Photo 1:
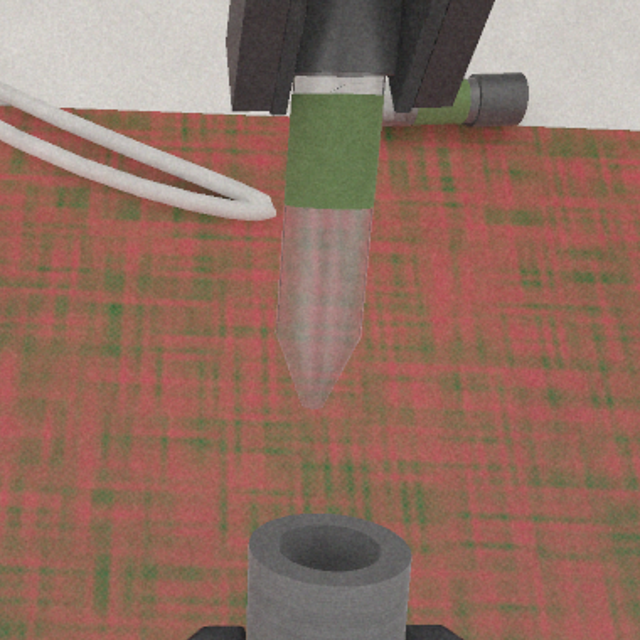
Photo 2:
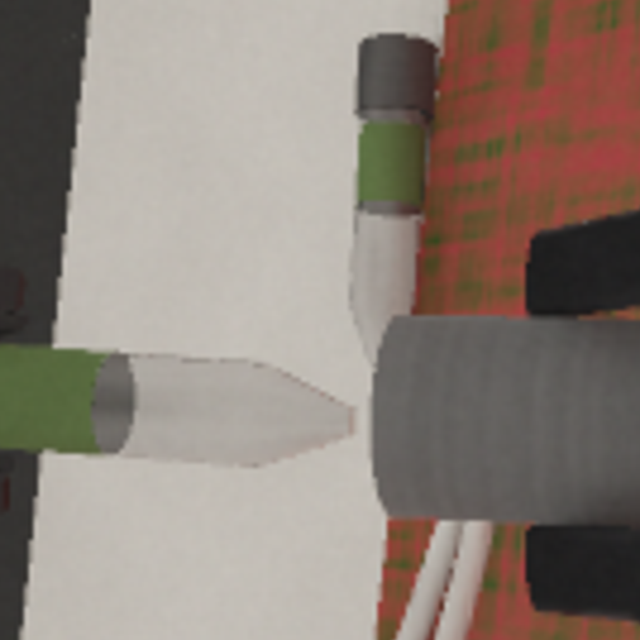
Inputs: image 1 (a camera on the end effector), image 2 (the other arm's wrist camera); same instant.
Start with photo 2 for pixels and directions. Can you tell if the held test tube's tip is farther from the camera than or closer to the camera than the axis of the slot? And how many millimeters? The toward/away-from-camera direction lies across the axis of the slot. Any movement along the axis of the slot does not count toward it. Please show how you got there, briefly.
Photo 2: tip at x=352, y=421, slot at x=398, y=416
Photo 1: tip at x=312, y=406, slot at x=328, y=546
Let g be the gap along the axis, d the offset away from photo 2's camera, and s the offset downward in photo 2
s ≈ 0.7 mm
In photo 2 it looks 4.3 mm out along the axis: 0.96 g - 0.27 d = 4.3
In photo 1 it looks 17.3 mm out along the axis: 0.89 g + 0.44 d - 0.05 s = 17.3
Solving: g = 9.9 mm, d = 19.3 mm
=> Farther, 19.3 mm

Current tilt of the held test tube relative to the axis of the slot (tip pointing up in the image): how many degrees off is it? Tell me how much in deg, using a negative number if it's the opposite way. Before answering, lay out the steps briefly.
Tip at x=352, y=421
30 mm back along its center line: x=66, y=400
If it were straight, that would be at x=62, y=412
The difference has a component of 11.3 px up in the image
At about 10.1 px/mm, that's 11.3 / 10.1 = 1.1 mm
Its rear end leans asin(1.1 / 30) = 2° that way, so its tip points down in the image
=> -2

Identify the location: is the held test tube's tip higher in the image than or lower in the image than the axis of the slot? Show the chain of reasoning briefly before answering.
Tip at x=352, y=421, slot at x=398, y=416
Gap along the axis ≈ 9.8 mm
Pushed straight in, it lands at x=452, y=425
Its miss has a component of 7.3 px down in the image
Scale that way ≈ 11.13 px/mm
Offset = 7.3 / 11.13 = 0.7 mm
=> Lower

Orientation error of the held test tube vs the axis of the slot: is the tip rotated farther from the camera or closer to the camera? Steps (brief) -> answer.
Tip at x=352, y=421
30 mm back along its center line: x=66, y=400
If it were straight, that would be at x=62, y=412
The difference has a component of 3.8 px farther from the camera
At about 4.13 px/mm, that's 3.8 / 4.13 = 0.9 mm
Its rear end leans asin(0.9 / 30) = 2° that way, so its tip points closer to the camera
=> Closer
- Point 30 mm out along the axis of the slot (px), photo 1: x=343, y=275
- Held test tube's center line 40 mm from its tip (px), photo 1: x=339, y=69
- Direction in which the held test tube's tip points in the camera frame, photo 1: [-0.02, 0.96, 0.29]
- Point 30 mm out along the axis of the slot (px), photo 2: x=75, y=405
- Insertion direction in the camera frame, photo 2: [0.96, 0.04, -0.28]
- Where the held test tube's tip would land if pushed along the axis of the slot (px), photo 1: x=308, y=478

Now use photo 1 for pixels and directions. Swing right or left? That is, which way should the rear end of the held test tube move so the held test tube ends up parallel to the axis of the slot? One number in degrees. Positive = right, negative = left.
-2

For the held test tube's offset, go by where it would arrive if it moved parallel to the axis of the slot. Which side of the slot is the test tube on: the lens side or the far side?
the far side
